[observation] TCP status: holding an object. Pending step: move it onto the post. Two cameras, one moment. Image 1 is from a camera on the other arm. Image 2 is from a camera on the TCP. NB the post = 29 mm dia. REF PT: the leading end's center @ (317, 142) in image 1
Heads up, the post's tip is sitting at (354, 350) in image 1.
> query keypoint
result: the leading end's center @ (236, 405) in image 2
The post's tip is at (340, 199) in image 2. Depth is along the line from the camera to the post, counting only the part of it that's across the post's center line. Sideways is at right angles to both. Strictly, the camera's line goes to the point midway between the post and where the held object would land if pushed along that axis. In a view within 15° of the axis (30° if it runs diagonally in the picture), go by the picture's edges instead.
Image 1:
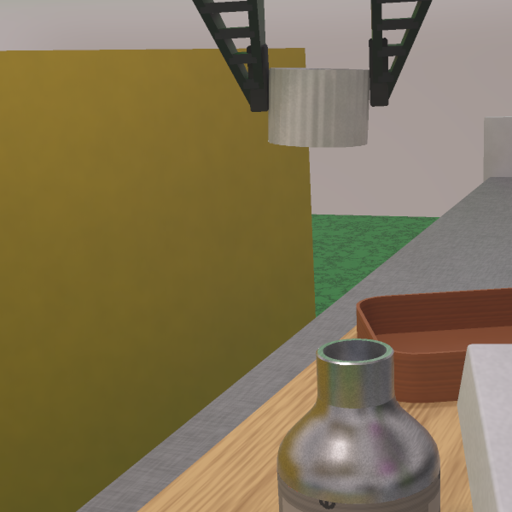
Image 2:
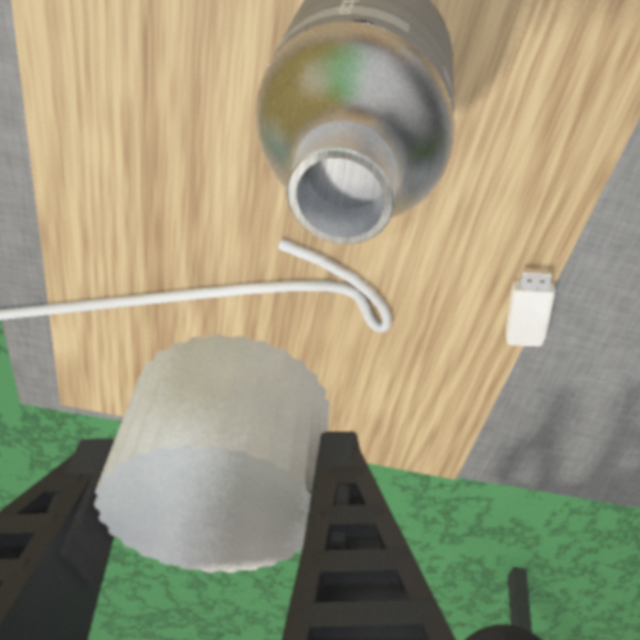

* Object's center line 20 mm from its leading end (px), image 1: (319, 83)
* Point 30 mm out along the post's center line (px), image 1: (352, 272)
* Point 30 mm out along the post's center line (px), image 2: (326, 262)
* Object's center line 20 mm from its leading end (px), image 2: (217, 490)
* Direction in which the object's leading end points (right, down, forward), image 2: [-0.08, -0.69, 0.72]
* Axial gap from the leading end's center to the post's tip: 77.1 mm
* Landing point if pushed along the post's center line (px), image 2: (300, 200)
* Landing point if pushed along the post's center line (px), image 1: (325, 350)
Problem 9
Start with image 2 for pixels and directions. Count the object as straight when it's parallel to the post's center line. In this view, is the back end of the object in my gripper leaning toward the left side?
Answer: No
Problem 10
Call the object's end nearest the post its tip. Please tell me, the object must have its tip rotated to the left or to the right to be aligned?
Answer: To the right.
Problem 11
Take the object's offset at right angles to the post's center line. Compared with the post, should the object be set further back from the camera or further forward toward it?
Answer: Further forward
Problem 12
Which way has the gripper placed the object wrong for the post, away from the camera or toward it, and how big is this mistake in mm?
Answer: Away from the camera, 4.2 mm.
